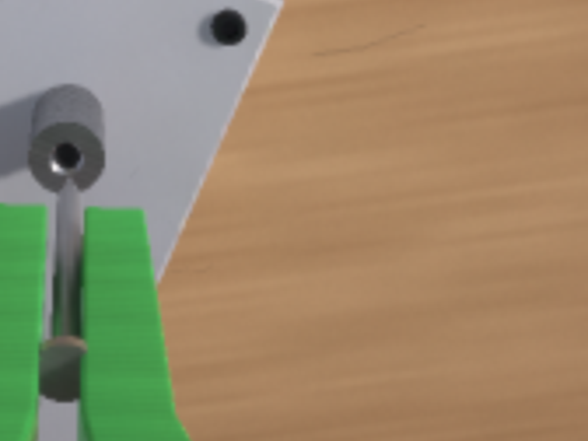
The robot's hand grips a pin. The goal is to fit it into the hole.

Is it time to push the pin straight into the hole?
Not yet. Tilt the pin's back end 6° to the near side, pivoting on its tip. Shift the pin 1 mm left. Then guide it straight in.
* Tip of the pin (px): [70, 177]
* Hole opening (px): [66, 158]
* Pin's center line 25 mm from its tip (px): [65, 337]
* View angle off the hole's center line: 27°
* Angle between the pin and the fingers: 15°
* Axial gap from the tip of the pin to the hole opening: 4 mm
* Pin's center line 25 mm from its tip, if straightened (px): [65, 312]
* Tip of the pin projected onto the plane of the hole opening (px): [70, 160]
